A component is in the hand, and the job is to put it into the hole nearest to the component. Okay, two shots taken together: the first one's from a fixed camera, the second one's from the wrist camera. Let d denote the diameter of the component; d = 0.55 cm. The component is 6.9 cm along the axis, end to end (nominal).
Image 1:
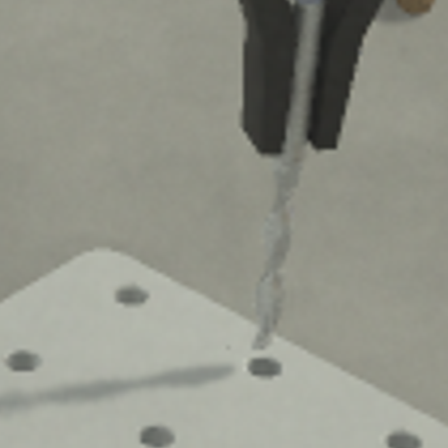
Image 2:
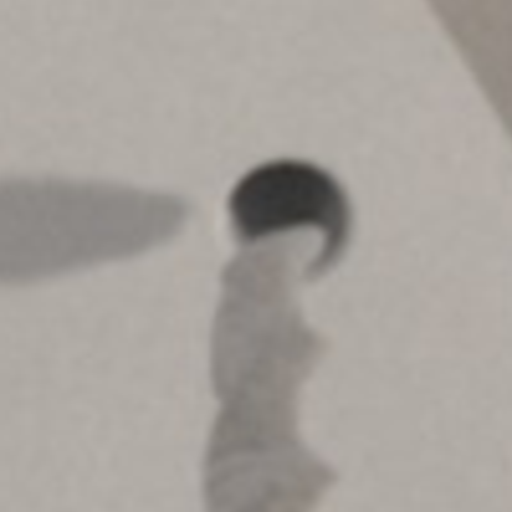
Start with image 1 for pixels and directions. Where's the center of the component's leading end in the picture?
(262, 343)

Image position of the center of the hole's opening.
(262, 365)

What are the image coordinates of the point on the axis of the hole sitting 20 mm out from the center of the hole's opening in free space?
(275, 269)

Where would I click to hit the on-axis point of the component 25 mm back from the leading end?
(279, 221)

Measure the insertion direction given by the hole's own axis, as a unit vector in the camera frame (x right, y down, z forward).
[-0.04, 0.85, 0.52]

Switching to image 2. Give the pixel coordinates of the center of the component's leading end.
(272, 258)

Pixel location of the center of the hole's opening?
(285, 220)

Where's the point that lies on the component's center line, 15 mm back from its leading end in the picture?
(271, 381)

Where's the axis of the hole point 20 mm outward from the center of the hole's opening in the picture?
(286, 380)

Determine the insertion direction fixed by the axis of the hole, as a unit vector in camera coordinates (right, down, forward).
[0.01, -0.36, 0.93]

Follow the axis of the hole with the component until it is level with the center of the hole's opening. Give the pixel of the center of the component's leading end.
(272, 223)

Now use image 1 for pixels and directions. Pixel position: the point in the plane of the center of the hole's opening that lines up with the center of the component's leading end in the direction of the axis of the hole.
(259, 366)

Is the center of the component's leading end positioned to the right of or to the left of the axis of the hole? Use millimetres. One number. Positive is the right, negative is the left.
-0.5
